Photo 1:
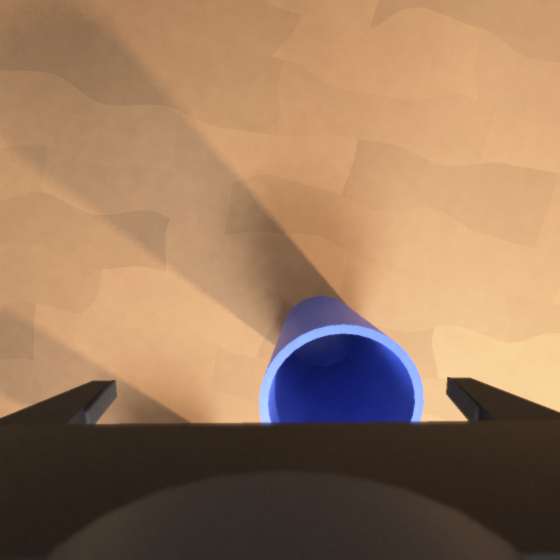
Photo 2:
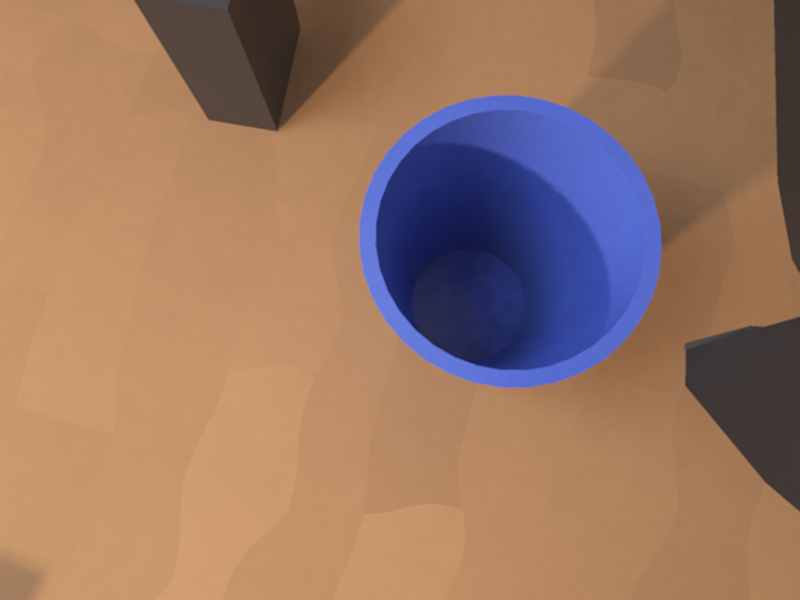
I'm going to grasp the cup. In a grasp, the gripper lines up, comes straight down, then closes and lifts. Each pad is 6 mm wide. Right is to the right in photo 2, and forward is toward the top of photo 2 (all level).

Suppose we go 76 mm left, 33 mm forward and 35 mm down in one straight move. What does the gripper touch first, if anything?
Nothing
